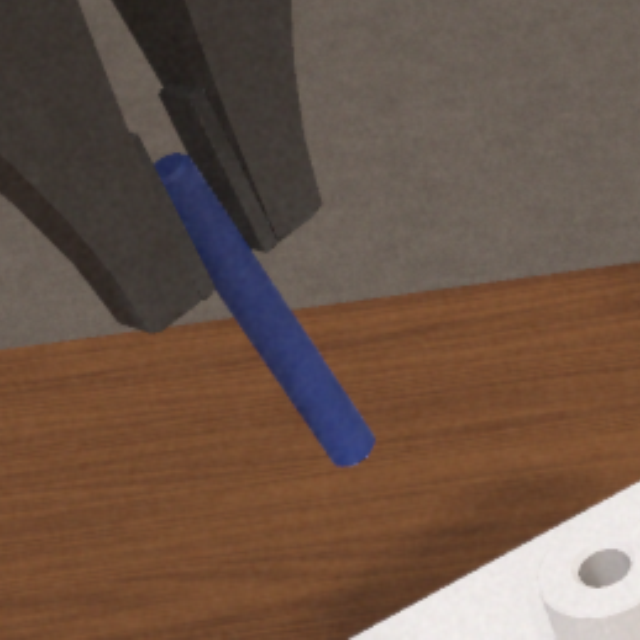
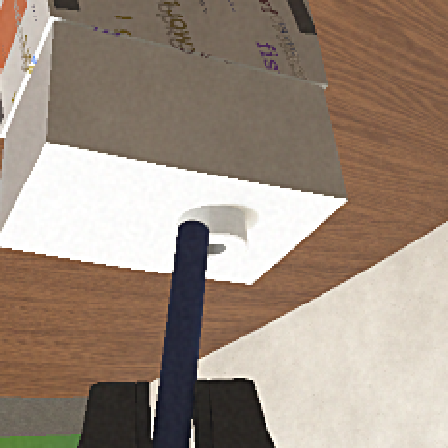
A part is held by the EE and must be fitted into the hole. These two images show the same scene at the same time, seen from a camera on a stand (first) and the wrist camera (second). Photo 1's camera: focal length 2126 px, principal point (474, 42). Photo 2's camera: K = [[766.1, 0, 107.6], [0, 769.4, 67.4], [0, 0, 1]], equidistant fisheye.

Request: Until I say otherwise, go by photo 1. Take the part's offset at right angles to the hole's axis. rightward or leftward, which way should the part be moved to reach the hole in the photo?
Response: rightward

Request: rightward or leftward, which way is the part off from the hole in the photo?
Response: leftward

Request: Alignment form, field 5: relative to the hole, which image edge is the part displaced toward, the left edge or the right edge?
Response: Left edge

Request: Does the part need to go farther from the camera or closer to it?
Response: Closer to the camera, by 21.6 mm.

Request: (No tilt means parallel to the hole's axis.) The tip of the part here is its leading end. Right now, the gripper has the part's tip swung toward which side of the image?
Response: Right

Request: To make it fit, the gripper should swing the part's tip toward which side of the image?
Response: Left

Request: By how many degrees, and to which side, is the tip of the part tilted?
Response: 9.7° to the right
